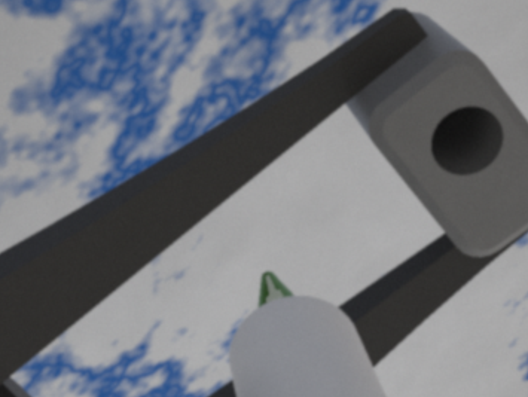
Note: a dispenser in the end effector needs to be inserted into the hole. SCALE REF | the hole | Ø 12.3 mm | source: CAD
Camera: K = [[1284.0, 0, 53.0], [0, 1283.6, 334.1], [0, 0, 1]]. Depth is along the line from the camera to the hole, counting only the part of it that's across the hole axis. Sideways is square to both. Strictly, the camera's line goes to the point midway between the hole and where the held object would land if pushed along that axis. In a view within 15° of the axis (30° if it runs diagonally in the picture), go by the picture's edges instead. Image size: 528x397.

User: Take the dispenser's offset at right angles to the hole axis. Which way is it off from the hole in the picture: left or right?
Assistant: Left

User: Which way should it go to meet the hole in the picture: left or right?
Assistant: Right

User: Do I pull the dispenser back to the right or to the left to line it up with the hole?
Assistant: right
